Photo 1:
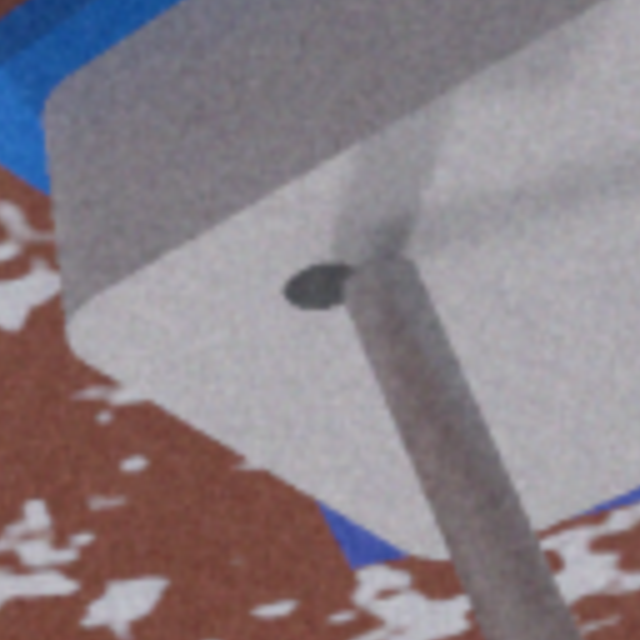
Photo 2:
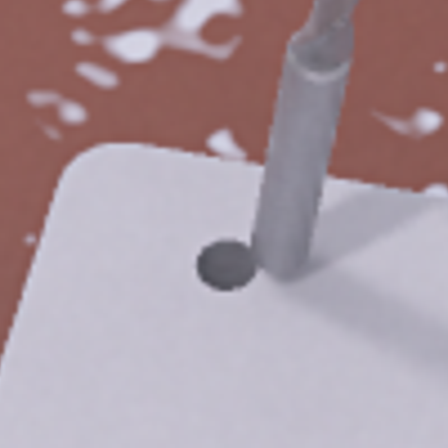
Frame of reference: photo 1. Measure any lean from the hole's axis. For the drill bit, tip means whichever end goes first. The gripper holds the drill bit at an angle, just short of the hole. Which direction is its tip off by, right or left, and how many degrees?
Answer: Left, 10 degrees

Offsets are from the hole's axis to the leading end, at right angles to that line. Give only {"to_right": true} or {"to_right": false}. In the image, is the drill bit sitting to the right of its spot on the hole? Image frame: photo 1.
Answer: {"to_right": true}

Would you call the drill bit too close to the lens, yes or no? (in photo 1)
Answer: Yes
